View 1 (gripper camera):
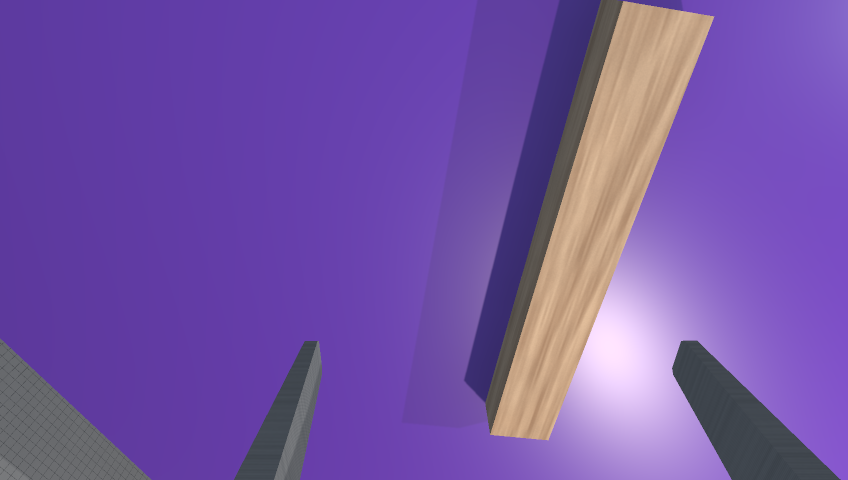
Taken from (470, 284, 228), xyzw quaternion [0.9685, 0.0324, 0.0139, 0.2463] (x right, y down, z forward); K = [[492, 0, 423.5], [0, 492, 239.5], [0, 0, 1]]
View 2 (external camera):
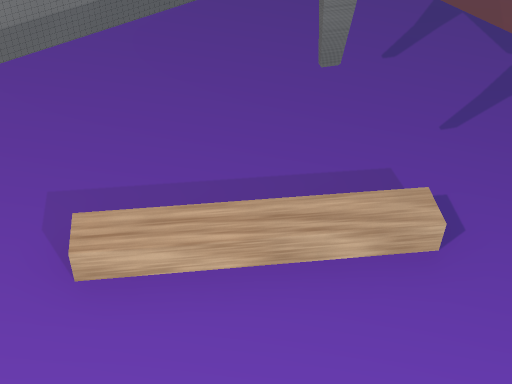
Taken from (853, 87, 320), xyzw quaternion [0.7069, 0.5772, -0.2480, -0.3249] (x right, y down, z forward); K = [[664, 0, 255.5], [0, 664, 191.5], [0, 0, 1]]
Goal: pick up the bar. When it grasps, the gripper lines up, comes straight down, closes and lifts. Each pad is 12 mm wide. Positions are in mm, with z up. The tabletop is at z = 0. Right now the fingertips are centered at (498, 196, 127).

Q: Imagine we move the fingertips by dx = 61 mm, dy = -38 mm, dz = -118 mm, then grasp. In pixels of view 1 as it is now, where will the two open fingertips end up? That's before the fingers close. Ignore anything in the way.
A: (481, 261) and (663, 262)

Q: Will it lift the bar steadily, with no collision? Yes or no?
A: Yes

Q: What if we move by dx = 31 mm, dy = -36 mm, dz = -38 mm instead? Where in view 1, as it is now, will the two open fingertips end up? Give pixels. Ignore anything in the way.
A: (426, 363) and (681, 363)

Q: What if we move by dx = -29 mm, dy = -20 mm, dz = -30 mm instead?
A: (249, 335) and (532, 335)
